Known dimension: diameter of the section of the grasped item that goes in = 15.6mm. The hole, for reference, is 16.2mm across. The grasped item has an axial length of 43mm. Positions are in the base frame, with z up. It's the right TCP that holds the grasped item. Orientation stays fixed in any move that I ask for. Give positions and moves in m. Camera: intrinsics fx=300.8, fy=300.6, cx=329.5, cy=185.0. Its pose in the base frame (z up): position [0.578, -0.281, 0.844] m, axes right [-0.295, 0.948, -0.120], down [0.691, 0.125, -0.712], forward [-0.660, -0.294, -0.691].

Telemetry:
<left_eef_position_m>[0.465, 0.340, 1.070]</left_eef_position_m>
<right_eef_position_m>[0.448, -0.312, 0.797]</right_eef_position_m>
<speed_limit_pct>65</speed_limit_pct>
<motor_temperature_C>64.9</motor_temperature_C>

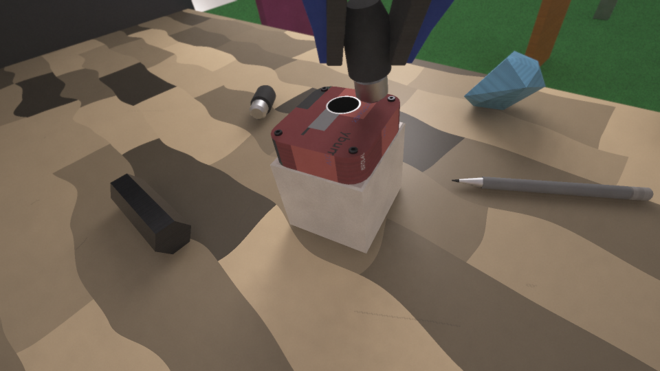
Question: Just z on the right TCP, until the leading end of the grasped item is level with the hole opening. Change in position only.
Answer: [0.000, 0.000, -0.005]
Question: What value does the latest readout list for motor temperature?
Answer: 64.9 C
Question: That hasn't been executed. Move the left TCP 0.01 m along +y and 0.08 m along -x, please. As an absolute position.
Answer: [0.385, 0.350, 1.070]
